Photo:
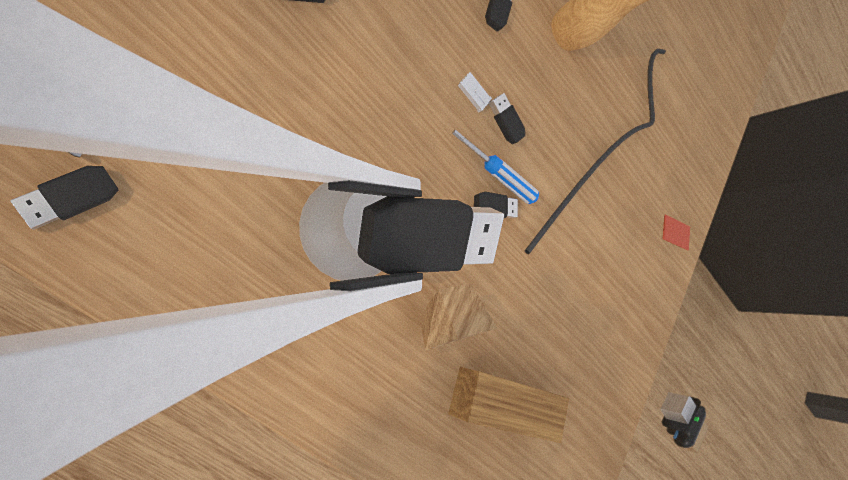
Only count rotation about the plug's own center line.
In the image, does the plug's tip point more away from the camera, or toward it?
away
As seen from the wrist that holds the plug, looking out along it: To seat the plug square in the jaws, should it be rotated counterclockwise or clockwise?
counterclockwise
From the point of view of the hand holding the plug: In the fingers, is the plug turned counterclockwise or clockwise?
clockwise
